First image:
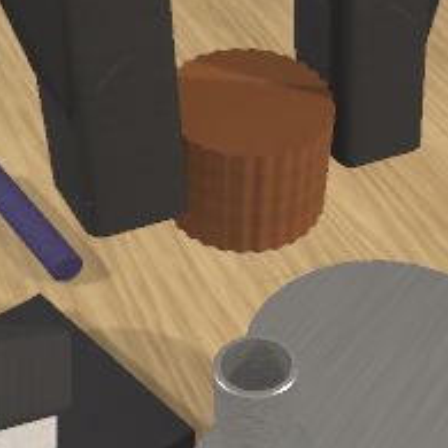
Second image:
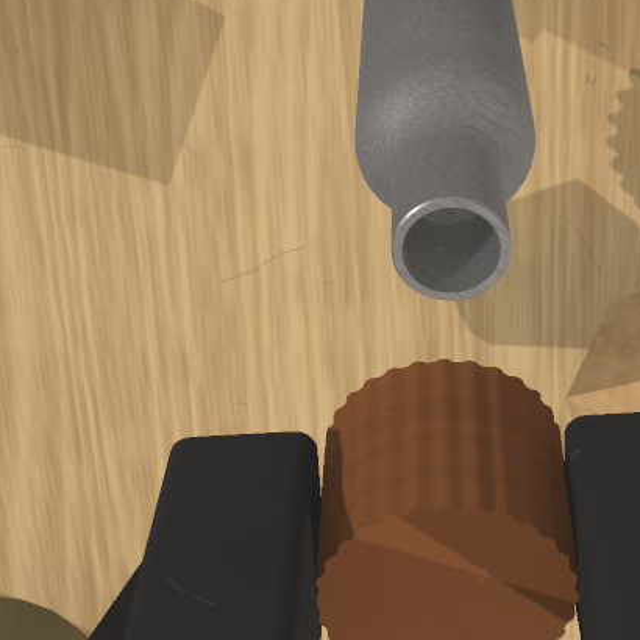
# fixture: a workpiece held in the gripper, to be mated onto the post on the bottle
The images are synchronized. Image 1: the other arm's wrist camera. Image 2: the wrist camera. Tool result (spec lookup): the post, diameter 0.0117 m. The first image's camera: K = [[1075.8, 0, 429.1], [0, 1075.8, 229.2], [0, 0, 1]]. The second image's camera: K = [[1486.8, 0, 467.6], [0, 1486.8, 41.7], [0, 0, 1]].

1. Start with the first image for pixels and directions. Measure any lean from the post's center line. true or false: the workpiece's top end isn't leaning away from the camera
true
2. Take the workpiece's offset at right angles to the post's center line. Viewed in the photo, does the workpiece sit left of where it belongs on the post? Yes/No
Yes
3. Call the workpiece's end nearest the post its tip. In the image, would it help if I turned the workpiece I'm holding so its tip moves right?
Yes
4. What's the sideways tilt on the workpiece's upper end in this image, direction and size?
Right, 2°
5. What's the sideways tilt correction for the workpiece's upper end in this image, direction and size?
Left, 2°
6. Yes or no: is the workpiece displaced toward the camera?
Yes
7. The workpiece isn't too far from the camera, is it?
No, it isn't.
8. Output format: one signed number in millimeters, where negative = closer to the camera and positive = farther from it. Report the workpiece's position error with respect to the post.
-1
